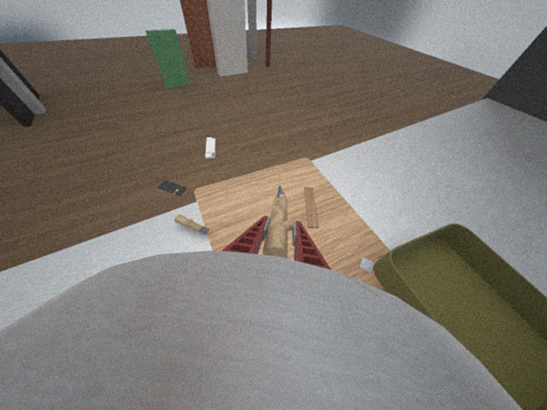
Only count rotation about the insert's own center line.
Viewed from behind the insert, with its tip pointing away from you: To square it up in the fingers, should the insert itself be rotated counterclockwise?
no

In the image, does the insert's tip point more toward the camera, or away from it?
away
